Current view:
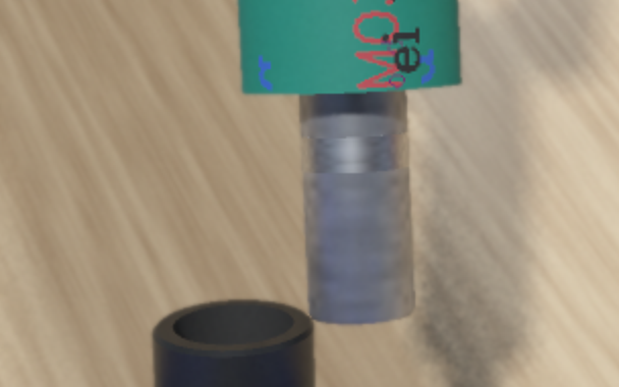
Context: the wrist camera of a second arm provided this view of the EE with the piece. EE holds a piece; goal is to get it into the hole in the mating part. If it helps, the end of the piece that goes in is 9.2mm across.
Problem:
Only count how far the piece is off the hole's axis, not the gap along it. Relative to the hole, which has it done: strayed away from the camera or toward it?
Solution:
toward
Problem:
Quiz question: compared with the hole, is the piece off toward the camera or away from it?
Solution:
Toward it
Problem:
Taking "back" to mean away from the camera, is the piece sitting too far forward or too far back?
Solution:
too far forward
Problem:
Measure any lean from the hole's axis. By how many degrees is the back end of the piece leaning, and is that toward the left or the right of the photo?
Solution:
2°, toward the left.
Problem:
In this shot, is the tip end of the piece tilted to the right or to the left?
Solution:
It's tilted to the right.
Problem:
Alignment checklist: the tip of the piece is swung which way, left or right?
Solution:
right
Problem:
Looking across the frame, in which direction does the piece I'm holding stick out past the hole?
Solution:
To the right.
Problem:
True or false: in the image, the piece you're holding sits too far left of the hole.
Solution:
False
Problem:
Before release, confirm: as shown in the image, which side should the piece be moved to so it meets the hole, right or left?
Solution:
Left
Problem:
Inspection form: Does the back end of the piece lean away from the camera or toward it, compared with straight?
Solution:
The back end leans 8° away from the camera.
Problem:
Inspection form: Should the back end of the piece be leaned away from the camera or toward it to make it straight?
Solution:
The back end should be leaned 8° toward the camera.
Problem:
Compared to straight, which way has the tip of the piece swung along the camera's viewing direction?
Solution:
Toward the camera
